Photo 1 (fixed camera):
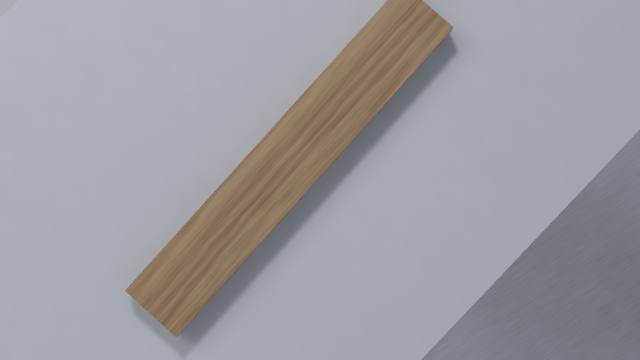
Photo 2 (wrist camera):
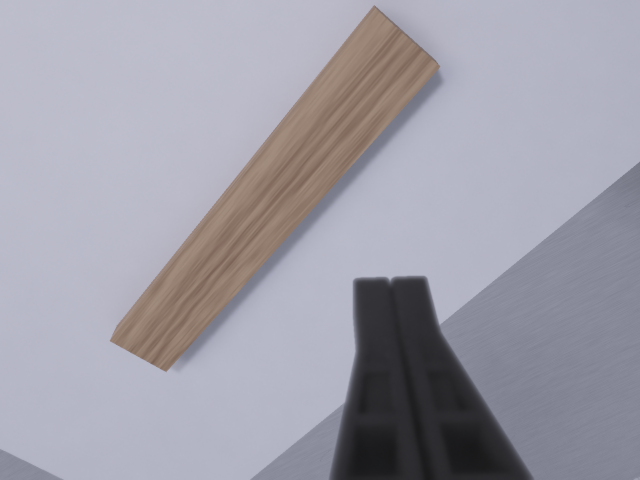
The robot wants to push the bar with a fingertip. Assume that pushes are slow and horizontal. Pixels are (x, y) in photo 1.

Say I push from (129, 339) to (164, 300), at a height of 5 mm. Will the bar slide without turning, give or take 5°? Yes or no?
Yes
